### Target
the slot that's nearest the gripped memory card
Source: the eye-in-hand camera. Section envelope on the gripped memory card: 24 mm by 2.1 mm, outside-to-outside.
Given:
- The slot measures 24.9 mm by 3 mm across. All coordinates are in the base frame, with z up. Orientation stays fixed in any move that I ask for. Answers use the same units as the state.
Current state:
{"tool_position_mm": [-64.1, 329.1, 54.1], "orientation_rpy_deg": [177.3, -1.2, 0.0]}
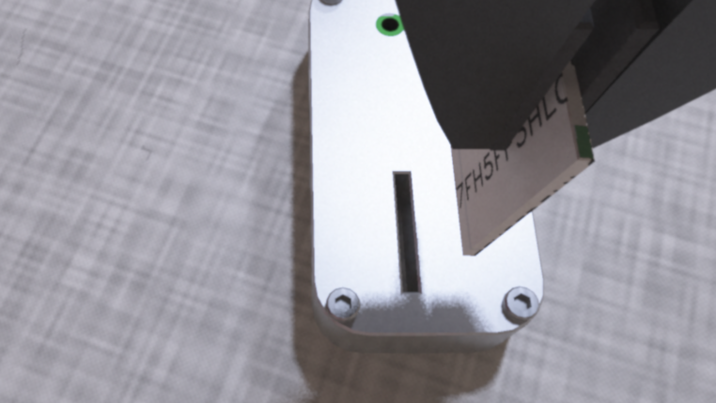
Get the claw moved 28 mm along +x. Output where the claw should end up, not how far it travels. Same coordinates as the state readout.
[-36.1, 329.1, 54.1]
